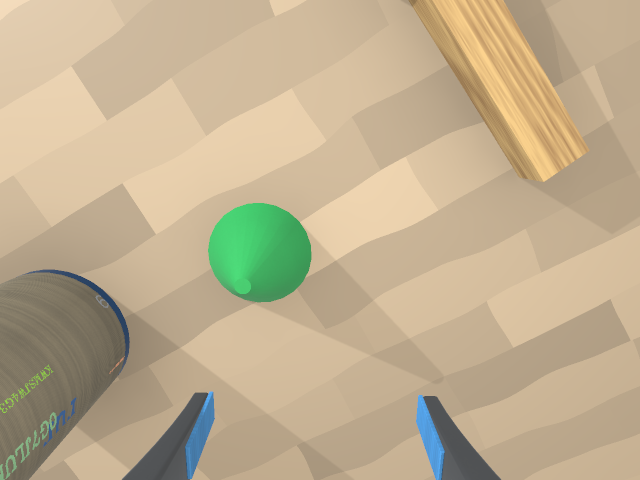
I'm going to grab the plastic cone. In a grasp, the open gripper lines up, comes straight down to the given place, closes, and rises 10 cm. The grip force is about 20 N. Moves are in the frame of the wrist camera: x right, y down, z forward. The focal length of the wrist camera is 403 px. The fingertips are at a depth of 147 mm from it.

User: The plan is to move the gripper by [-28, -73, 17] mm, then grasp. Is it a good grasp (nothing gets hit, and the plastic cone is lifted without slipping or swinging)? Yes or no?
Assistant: No

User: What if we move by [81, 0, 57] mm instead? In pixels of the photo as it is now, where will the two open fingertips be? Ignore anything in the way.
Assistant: [403, 359] and [549, 361]

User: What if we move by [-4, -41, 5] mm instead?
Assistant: [208, 289] and [404, 292]
